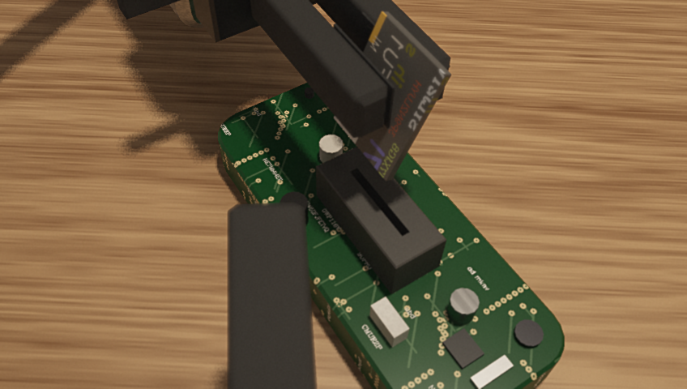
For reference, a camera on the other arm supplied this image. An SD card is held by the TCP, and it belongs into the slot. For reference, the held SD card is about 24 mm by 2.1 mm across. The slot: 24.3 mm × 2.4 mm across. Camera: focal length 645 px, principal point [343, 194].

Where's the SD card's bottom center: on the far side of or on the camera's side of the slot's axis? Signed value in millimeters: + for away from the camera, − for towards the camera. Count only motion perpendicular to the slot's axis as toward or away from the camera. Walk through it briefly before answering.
Bottom at [361, 148], slot at [378, 200]
Gap along the axis ≈ 12.2 mm
Pushed straight in, it lands at [359, 177]
Its miss has a component of 21.6 px away from the camera
Scale that way ≈ 3.03 px/mm
Offset = 21.6 / 3.03 = 7.1 mm
Answer: 7.1
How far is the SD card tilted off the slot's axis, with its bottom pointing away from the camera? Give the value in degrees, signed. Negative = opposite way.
-14
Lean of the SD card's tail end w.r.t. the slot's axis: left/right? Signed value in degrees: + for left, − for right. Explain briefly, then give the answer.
Bottom at [361, 148]
30 mm back along its center line: [411, 48]
If it were straight, that would be at [367, 58]
The difference has a component of 44.3 px right
At about 4.55 px/mm, that's 44.3 / 4.55 = 9.7 mm
Its tail end leans asin(9.7 / 30) = 19° that way, so its bottom points left
Answer: -19
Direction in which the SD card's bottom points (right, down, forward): [-0.36, 0.70, 0.62]
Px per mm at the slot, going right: 3.8
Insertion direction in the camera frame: [-0.02, 0.59, 0.81]
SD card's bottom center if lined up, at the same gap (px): [381, 172]
